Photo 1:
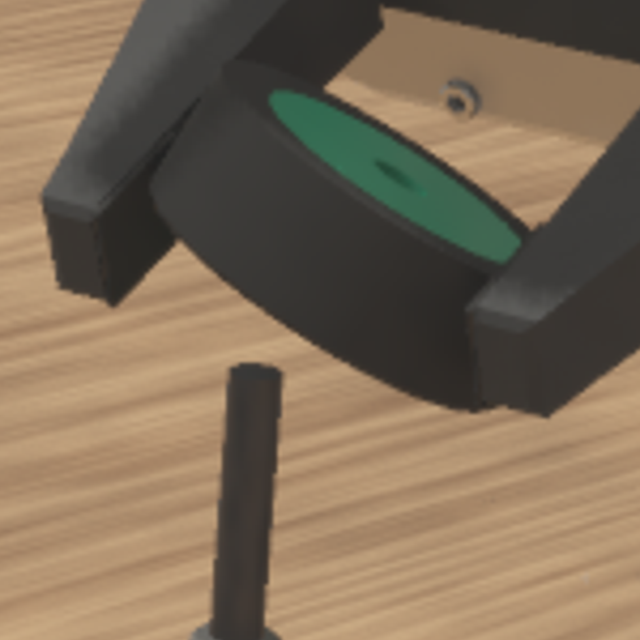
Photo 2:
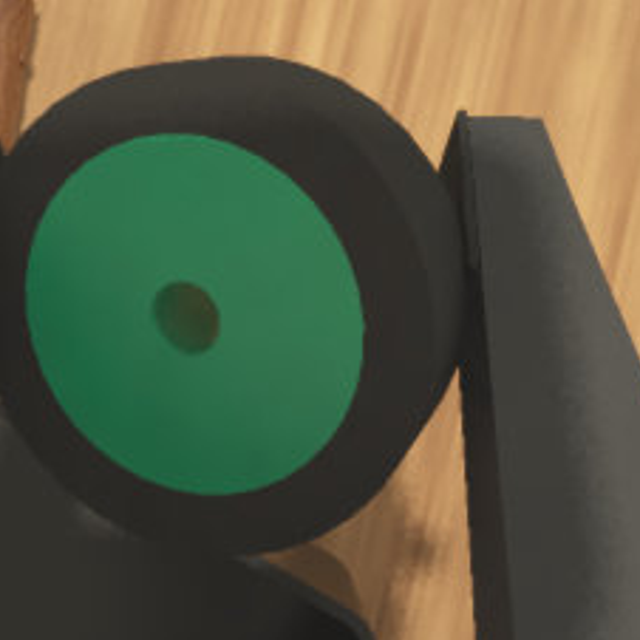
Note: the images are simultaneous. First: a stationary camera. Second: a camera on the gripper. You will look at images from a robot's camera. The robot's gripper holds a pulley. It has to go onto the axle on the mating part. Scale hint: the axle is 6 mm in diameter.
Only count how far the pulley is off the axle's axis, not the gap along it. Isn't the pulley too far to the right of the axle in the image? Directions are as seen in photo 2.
No
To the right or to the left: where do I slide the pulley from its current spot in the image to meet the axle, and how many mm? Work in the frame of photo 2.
To the right, 7 mm
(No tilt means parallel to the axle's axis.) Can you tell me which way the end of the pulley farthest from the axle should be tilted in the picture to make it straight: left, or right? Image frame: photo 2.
Right
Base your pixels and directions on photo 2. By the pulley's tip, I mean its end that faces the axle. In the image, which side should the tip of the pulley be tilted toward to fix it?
Left
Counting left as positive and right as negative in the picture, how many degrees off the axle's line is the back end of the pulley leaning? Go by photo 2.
23°
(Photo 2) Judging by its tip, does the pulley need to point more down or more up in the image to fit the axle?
down
